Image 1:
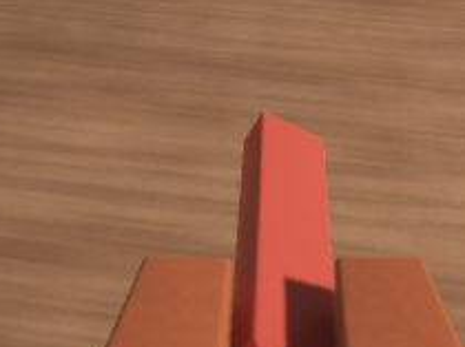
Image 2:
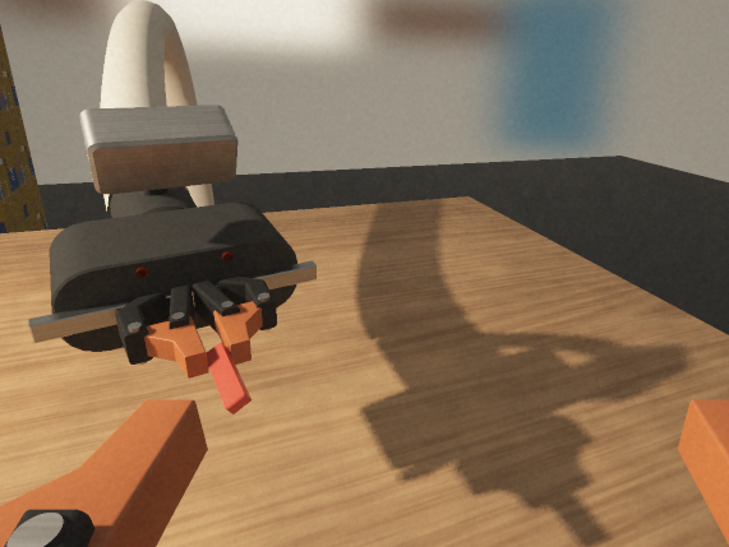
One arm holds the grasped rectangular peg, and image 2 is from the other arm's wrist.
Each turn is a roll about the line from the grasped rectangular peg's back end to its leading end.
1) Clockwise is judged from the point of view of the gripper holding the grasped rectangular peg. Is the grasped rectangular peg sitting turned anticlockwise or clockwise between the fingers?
Clockwise
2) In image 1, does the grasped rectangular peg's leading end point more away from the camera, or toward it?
Away
